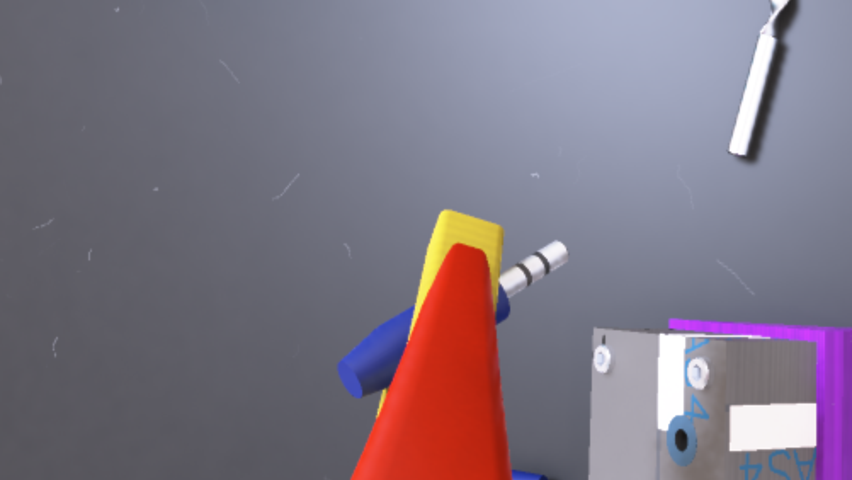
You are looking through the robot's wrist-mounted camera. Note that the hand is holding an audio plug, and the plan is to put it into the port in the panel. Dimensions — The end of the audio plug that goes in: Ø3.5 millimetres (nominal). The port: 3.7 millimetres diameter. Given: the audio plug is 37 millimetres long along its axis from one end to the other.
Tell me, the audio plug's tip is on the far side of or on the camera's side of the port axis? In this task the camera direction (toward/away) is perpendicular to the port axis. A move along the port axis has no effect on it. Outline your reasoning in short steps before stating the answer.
Tip at (562, 250), port at (681, 440)
Gap along the axis ≈ 31.7 mm
Pushed straight in, it lands at (734, 259)
Its miss has a component of 57.1 px towards the camera
Scale that way ≈ 3.8 px/mm
Offset = 57.1 / 3.8 = 15.0 mm
Final answer: Camera's side

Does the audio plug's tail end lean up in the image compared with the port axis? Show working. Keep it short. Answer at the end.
Tip at (562, 250)
30 mm back along its center line: (397, 351)
If it were straight, that would be at (365, 239)
The difference has a component of 111.5 px down in the image
At about 7.74 px/mm, that's 111.5 / 7.74 = 14.4 mm
Its tail end leans asin(14.4 / 30) = 29° that way, so its tip points up in the image
Final answer: No

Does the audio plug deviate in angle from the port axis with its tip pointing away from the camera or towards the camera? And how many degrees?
6 degrees away

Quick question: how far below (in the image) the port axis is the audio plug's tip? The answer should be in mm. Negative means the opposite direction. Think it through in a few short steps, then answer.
Tip at (562, 250), port at (681, 440)
Gap along the axis ≈ 31.7 mm
Pushed straight in, it lands at (734, 259)
Its miss has a component of 180.6 px up in the image
Scale that way ≈ 6.21 px/mm
Offset = 180.6 / 6.21 = 29.1 mm
Final answer: -29.1
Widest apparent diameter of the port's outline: 23 px
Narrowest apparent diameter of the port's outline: 13 px
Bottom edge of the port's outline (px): (681, 451)
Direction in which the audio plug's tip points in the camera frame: [0.72, -0.39, 0.58]
